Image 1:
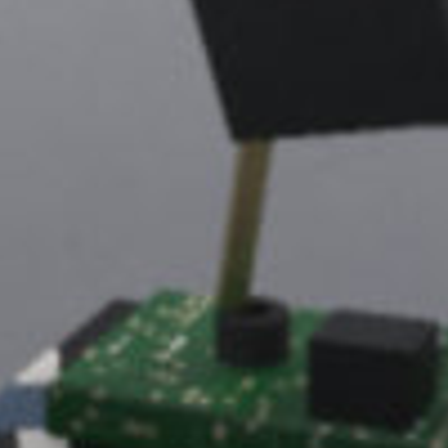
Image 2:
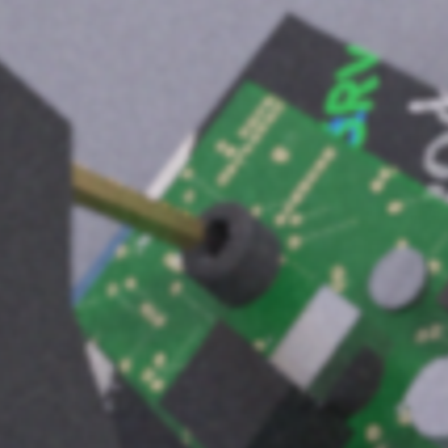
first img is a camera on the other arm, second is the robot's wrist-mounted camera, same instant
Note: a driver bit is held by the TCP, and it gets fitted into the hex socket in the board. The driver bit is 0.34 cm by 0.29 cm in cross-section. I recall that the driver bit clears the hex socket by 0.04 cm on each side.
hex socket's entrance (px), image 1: (252, 308)
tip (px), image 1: (231, 304)
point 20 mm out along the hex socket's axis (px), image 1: (253, 120)
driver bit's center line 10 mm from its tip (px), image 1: (243, 223)
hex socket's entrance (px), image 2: (212, 238)
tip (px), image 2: (190, 233)
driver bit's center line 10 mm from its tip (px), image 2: (117, 202)
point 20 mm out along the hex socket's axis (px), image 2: (60, 111)
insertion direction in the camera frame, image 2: [0.62, 0.61, 0.49]
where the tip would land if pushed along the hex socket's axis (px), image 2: (194, 236)
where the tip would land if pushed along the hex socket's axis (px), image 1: (231, 309)
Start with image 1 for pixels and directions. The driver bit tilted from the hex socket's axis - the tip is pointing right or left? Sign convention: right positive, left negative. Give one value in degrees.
-6.8
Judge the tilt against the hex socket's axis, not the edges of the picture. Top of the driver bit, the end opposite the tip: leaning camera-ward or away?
Camera-ward
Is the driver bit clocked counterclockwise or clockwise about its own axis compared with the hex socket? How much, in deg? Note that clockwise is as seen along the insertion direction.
Can't tell exactly from this view: probably between 47.0° clockwise and 16.0° clockwise. A closer look or another angle would help.
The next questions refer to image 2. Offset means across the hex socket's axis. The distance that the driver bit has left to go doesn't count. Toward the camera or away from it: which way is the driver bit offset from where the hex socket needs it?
Away
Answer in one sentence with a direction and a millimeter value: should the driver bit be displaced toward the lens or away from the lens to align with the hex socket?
It should be displaced 2.0 mm toward the lens.
